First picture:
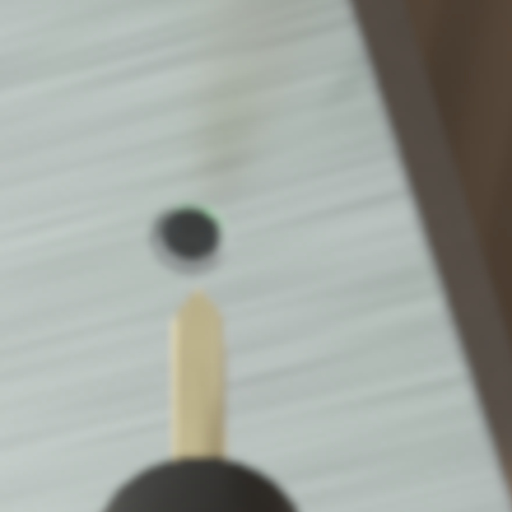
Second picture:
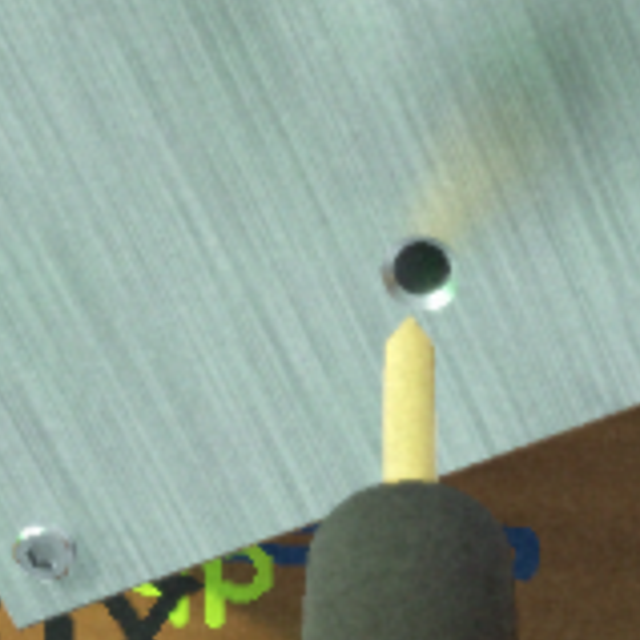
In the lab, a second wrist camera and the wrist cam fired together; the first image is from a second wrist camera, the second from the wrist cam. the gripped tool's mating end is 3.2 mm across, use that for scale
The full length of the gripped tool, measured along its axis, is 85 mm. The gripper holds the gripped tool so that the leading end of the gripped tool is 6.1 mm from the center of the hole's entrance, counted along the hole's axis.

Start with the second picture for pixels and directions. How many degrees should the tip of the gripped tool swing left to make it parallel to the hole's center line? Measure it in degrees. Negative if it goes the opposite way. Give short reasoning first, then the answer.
Tip at (410, 319)
30 mm back along its center line: (410, 551)
If it were straight, that would be at (354, 516)
The difference has a component of 63.0 px right
At about 17.85 px/mm, that's 63.0 / 17.85 = 3.5 mm
Its rear end leans asin(3.5 / 30) = 7° that way, so its tip points left
Answer: -7
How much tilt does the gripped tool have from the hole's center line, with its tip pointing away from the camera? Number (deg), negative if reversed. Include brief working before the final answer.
If it were straight, the gripped tool would be seen about 22° from end-on
It's seen about 25° from end-on
Its rear end leans 25 - 22 = 3° farther from the camera, so its tip points closer to the camera
Answer: -3
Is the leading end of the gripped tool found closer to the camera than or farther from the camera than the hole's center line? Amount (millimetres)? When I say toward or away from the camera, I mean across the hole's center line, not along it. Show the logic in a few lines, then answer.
The second picture: tip at (410, 319), hole at (420, 273)
The first picture: tip at (198, 290), hole at (190, 239)
Let g be the gap along the axis, d the offset away from the second picture's camera, and s the offset to the right in the second picture
s ≈ 0.2 mm
In the second picture it looks 3.1 mm out along the axis: 0.36 g + 0.93 d = 3.1
In the first picture it looks 3.1 mm out along the axis: 0.5 g + 0.18 d - 0.85 s = 3.1
Solving: g = 6.2 mm, d = 0.9 mm
Answer: farther, 0.9 mm
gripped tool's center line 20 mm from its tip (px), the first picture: (199, 442)
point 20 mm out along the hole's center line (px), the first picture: (164, 408)
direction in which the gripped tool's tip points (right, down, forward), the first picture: [0.00, -0.54, 0.84]
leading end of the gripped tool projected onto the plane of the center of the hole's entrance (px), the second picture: (419, 286)
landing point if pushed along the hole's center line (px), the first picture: (205, 242)
